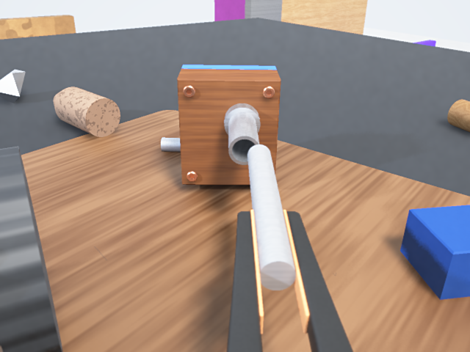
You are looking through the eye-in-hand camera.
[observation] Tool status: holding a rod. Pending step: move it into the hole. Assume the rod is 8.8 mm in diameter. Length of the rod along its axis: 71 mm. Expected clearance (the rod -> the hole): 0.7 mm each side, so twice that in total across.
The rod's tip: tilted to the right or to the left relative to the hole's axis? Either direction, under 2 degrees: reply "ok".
ok
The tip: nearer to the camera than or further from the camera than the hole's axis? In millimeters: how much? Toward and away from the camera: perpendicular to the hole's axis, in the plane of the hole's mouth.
nearer, 2.3 mm
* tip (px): (259, 155)
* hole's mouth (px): (244, 150)
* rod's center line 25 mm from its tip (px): (263, 185)
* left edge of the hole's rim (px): (232, 152)
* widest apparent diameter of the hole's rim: 25 px
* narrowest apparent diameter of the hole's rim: 23 px
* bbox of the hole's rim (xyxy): [232, 139, 256, 161]
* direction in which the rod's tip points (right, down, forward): [-0.02, -0.44, 0.90]
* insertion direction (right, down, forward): [-0.02, -0.44, 0.90]
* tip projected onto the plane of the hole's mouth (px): (257, 143)
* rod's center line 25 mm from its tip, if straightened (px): (263, 185)
